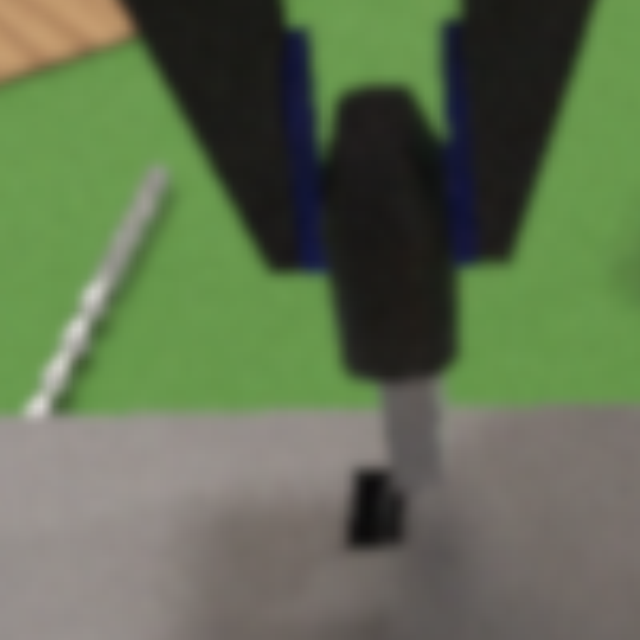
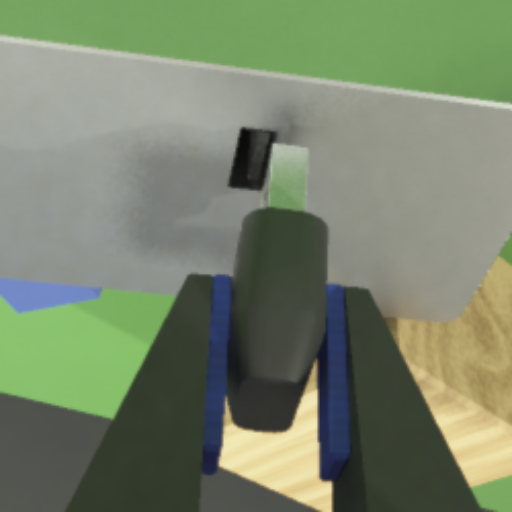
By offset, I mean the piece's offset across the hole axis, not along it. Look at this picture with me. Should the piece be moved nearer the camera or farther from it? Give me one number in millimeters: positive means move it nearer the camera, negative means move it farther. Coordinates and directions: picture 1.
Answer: +2.1 mm
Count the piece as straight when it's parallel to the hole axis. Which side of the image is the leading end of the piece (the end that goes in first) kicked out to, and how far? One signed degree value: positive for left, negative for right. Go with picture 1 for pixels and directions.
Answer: -3.2°
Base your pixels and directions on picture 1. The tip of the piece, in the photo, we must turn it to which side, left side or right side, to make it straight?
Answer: left
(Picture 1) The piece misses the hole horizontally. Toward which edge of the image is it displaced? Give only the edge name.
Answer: right
